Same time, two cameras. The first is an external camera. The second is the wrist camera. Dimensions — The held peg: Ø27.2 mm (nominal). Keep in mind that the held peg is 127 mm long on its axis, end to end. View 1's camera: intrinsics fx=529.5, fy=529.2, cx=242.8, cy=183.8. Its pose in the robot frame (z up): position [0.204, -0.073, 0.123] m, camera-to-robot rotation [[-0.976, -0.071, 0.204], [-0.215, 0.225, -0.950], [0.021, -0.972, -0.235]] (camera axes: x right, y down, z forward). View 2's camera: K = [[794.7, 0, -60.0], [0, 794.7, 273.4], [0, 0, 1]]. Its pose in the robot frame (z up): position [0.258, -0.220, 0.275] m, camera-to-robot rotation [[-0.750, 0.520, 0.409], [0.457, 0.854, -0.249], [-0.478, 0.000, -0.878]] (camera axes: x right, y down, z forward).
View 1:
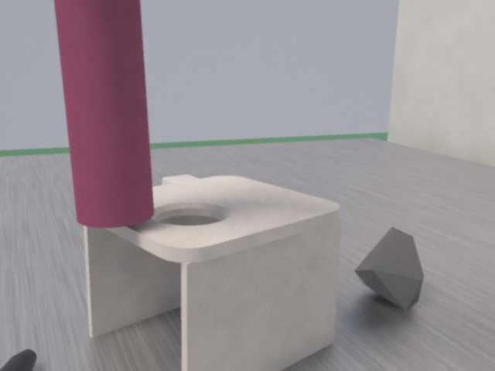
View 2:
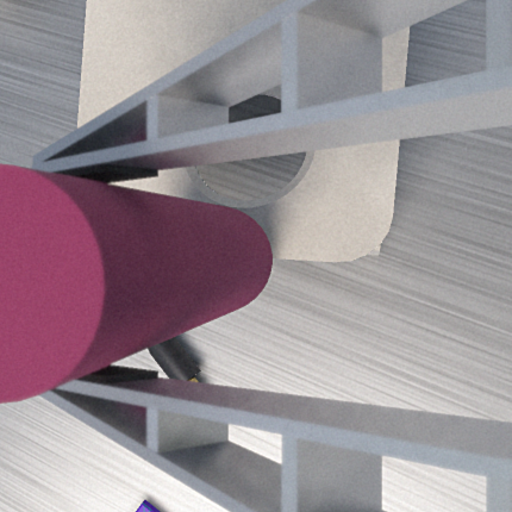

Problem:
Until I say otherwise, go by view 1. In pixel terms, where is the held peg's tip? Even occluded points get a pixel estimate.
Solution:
(116, 215)

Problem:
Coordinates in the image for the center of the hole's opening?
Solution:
(190, 213)

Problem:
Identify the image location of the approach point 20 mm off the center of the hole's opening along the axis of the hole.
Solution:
(190, 162)

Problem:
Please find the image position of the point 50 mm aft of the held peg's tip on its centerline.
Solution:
(104, 74)

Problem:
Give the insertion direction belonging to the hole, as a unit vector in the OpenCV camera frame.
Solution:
[-0.02, 0.97, 0.24]

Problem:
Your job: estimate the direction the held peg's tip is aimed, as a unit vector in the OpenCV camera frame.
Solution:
[0.02, 0.97, 0.24]

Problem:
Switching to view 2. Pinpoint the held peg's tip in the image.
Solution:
(214, 259)

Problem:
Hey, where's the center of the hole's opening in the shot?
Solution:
(246, 145)

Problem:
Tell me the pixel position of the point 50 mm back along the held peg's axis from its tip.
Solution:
(163, 265)

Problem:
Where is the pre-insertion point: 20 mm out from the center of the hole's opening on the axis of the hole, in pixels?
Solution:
(234, 132)

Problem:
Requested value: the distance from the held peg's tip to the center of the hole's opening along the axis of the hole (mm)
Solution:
3.2 mm

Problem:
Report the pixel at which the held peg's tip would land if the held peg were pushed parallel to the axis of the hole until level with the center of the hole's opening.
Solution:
(216, 260)

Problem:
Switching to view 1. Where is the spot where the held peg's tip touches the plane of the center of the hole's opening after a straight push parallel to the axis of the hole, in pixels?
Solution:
(116, 224)

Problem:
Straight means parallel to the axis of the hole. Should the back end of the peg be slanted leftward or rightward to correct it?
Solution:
It should be slanted rightward.

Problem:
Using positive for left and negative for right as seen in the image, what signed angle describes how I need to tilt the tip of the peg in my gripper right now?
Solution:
3°

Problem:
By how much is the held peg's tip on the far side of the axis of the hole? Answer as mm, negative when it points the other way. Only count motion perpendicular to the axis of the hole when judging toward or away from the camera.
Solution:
-11.4
